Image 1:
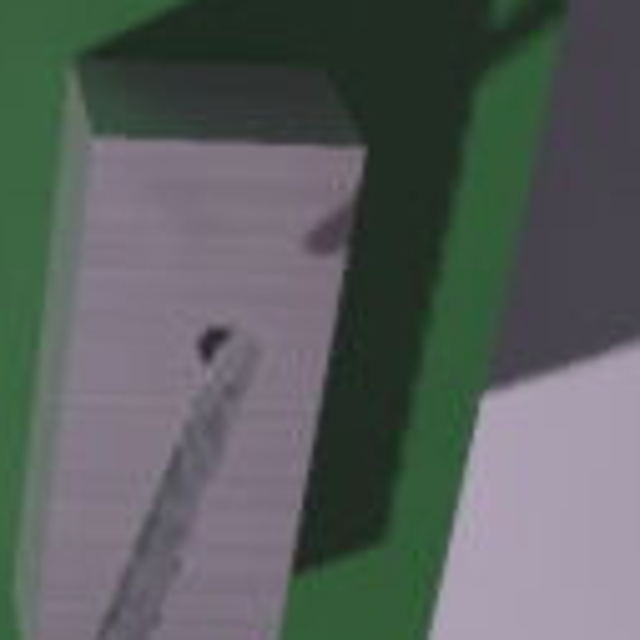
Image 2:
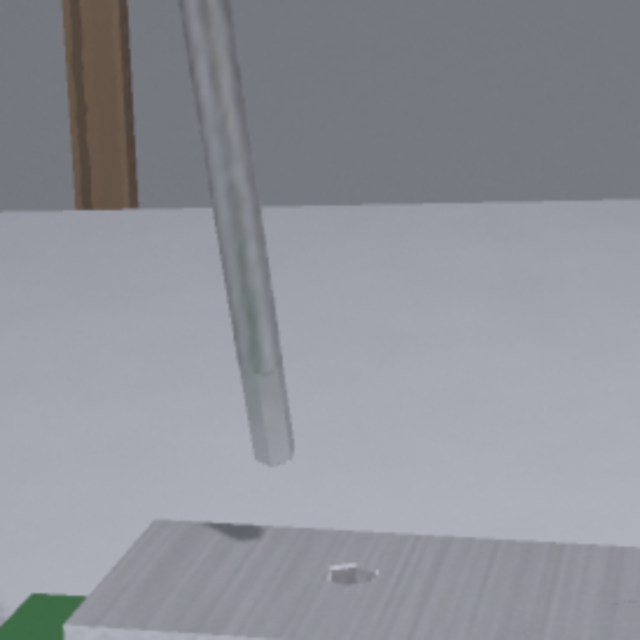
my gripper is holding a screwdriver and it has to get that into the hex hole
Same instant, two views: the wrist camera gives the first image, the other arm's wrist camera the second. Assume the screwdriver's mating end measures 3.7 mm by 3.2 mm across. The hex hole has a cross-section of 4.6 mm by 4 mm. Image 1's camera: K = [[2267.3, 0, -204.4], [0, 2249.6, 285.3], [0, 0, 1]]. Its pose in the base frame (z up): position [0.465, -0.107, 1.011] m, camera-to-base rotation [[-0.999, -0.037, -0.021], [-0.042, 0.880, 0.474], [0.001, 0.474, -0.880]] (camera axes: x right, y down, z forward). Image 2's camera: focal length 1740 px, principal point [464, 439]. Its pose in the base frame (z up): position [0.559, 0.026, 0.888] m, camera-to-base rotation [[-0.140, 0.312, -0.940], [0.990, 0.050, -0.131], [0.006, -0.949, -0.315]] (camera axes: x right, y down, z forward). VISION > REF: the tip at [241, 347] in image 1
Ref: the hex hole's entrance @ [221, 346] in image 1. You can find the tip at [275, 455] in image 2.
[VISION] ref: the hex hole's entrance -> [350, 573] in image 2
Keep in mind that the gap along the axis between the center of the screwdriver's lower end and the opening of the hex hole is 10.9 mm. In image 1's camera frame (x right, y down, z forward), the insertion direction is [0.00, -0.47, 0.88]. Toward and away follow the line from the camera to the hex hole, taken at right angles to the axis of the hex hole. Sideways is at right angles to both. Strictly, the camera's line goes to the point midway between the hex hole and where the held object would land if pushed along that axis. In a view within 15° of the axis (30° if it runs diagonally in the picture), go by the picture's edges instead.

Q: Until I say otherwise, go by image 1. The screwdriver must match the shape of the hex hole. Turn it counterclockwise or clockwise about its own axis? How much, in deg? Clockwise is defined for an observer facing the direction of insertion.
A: Can't tell exactly from this view: probably between 8 degrees clockwise and 22 degrees counterclockwise. I'd look again from closer, or from another side.
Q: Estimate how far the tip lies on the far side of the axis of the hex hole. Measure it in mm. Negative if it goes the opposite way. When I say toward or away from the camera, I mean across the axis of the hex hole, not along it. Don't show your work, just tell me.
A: -6
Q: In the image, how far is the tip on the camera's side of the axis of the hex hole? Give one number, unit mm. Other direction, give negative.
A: 6
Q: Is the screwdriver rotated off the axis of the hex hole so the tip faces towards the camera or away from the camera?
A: Away
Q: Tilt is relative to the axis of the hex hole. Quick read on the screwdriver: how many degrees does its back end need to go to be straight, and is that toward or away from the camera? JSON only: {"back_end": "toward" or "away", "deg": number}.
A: {"back_end": "away", "deg": 9}
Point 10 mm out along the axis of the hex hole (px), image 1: [239, 402]
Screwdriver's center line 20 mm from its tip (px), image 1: [196, 457]
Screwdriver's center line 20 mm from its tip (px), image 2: [244, 257]
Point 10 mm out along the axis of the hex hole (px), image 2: [348, 465]
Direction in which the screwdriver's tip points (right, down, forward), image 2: [0.05, 0.78, 0.62]
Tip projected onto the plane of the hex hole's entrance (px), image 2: [278, 573]
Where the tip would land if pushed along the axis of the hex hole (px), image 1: [220, 288]
